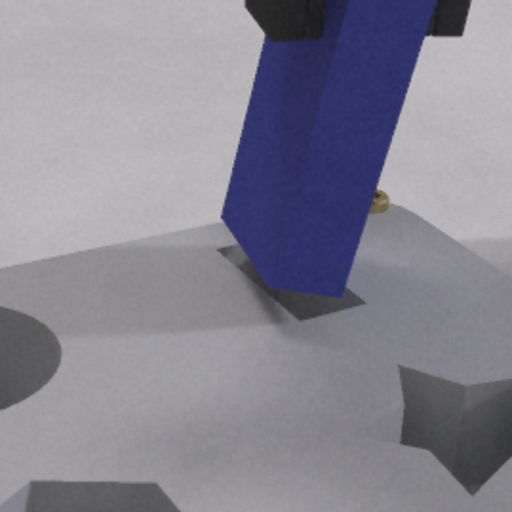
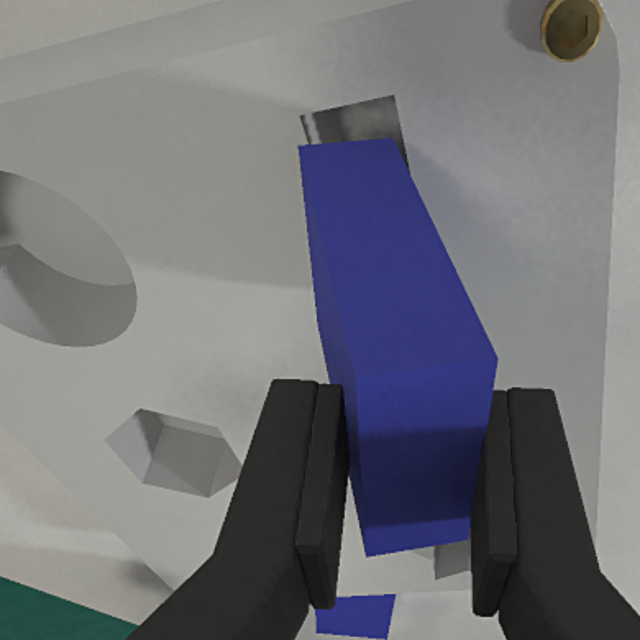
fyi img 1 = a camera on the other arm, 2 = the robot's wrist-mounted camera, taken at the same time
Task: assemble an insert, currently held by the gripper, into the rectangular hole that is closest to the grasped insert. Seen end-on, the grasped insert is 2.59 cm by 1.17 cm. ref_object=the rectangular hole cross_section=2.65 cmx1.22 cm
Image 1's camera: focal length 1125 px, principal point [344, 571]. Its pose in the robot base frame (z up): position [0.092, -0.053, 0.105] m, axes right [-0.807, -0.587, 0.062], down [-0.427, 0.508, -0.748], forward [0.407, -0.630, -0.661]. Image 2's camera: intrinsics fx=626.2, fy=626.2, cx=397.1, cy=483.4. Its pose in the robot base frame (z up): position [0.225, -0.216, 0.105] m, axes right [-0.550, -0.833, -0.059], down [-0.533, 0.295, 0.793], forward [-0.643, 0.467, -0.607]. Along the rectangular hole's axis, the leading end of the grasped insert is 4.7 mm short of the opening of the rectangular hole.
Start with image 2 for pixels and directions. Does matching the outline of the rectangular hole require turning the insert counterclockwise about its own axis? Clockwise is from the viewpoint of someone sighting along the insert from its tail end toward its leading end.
yes

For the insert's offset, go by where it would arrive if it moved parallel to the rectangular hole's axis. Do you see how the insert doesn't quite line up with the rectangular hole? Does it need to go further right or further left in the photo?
It needs to go further right.

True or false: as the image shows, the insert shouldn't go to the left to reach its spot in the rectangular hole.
True

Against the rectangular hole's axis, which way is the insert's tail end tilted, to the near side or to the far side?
near side

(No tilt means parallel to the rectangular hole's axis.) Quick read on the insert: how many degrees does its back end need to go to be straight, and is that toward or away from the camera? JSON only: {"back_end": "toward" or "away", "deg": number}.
{"back_end": "away", "deg": 5}

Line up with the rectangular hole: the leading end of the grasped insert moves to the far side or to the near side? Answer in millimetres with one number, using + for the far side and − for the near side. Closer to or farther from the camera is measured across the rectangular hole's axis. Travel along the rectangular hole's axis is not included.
-2.9

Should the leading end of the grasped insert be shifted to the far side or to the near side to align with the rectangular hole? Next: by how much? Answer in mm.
near side, 2.9 mm
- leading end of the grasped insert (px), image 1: [278, 256]
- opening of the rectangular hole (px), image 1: [289, 275]
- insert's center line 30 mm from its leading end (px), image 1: [335, 54]
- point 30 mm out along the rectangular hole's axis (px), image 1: [295, 79]
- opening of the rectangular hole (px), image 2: [372, 206]
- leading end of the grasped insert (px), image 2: [351, 241]
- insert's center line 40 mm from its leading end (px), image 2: [415, 452]
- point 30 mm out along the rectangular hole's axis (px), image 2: [349, 349]
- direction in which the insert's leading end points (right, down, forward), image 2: [-0.20, -0.76, 0.62]
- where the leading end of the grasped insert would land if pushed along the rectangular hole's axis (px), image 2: [354, 222]
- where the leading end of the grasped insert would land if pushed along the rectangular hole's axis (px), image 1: [278, 284]
